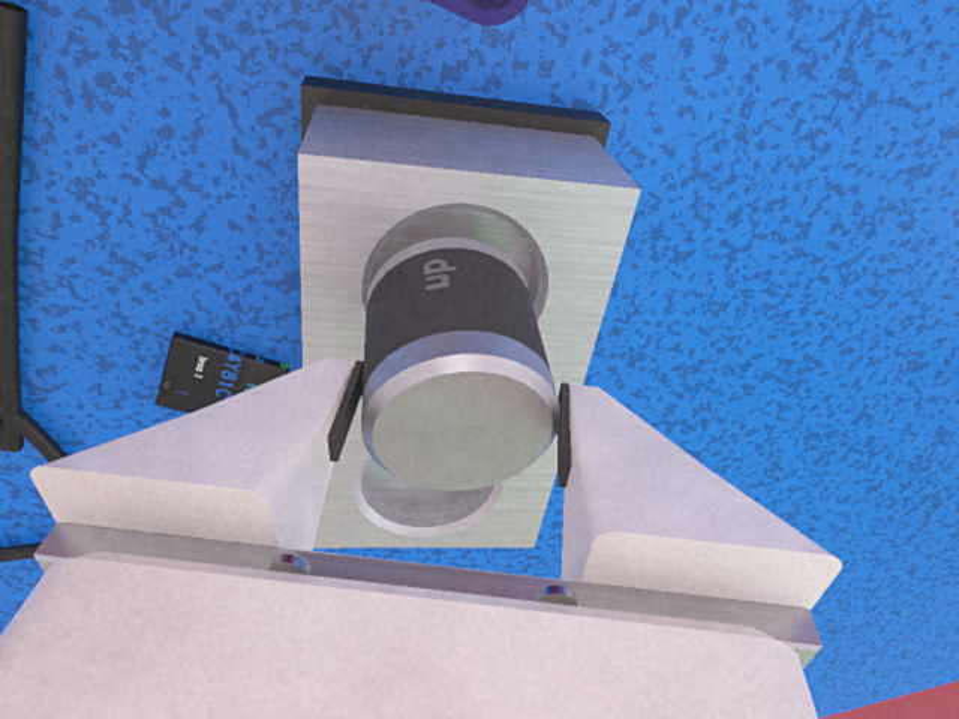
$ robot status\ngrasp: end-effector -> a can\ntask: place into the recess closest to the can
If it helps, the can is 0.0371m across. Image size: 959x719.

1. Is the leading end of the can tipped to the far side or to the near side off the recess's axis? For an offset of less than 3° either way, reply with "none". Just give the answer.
Near side
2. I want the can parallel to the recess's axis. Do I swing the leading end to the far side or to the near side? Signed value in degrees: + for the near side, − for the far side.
-7
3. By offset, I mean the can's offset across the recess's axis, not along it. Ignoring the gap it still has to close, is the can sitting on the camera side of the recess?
No
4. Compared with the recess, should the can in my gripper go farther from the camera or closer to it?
It should go closer to the camera.
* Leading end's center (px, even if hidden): (448, 302)
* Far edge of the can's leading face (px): (456, 354)
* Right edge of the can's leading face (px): (518, 292)
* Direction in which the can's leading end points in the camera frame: [-0.11, -0.67, 0.73]
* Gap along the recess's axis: 2 mm
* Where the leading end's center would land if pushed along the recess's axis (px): (447, 297)
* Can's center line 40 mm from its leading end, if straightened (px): (464, 415)
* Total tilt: 7°
